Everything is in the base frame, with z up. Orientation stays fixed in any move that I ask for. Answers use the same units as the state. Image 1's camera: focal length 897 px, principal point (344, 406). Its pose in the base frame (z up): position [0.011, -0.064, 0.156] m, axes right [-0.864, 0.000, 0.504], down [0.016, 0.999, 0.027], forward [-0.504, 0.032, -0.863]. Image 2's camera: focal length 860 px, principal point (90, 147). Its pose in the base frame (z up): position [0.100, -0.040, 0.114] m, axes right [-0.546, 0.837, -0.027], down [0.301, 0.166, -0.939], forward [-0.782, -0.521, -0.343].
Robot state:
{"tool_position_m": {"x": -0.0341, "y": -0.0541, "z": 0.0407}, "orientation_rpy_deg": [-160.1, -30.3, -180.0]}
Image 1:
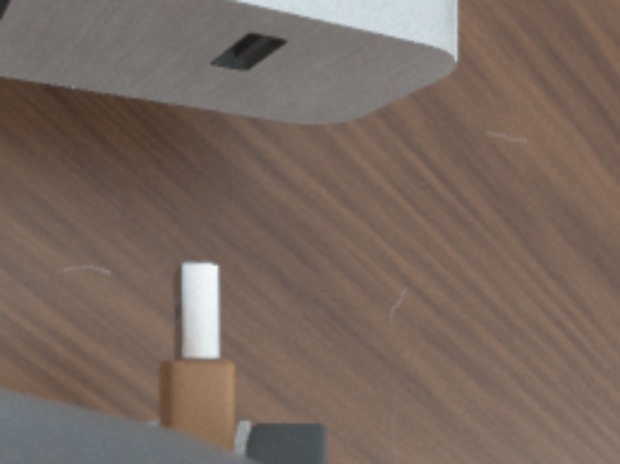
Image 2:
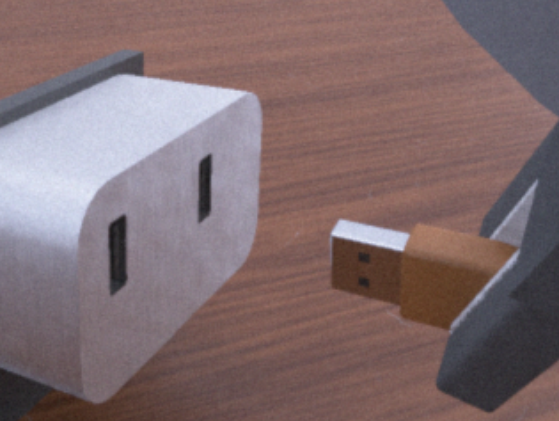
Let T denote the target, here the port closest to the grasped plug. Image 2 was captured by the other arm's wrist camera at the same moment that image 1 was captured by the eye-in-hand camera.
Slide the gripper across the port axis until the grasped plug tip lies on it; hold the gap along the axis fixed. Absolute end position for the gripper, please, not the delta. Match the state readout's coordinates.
{"x": -0.0397, "y": -0.0541, "z": 0.0451}

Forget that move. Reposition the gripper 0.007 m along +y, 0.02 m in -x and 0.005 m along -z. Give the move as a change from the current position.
{"x": -0.0200, "y": 0.0070, "z": -0.0050}
